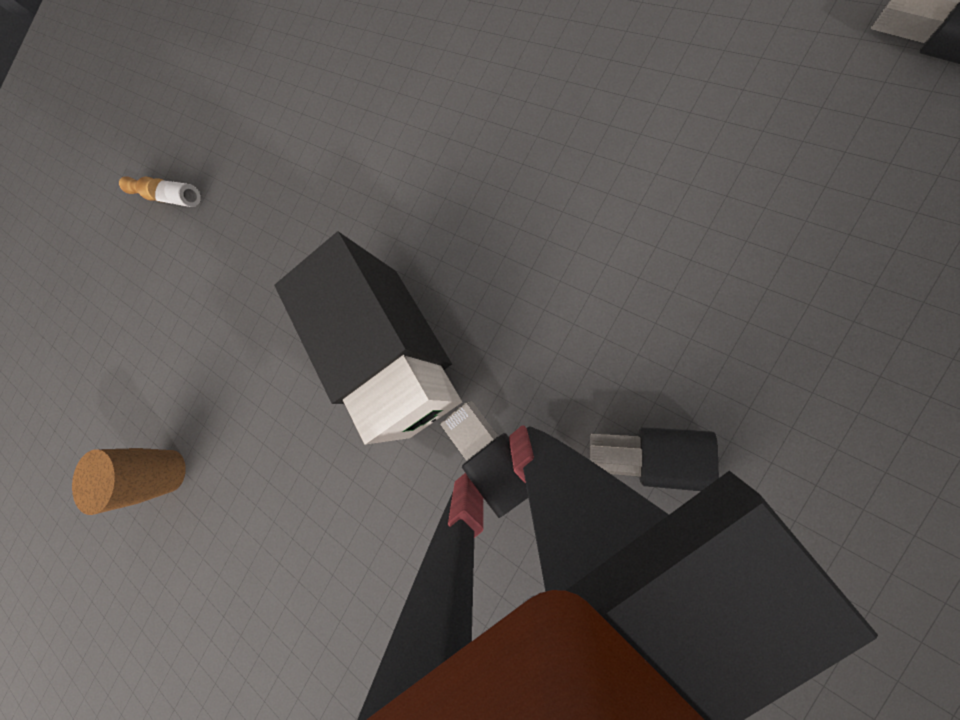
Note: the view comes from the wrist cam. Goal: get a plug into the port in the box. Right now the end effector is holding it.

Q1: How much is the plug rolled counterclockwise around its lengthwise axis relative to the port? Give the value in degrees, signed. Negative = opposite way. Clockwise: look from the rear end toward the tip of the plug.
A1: 2
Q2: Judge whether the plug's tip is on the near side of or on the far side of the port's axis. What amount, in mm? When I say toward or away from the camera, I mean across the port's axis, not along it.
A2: 2.0 mm to the near side
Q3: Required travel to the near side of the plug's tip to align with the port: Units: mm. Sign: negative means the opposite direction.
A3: -2.0
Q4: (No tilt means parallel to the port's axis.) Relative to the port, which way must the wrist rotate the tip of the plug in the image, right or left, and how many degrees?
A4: Right, 6 degrees
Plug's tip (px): (456, 412)
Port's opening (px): (422, 420)
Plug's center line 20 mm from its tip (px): (492, 461)
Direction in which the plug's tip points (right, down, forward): [-0.60, -0.78, 0.19]
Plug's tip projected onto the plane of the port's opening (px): (450, 403)
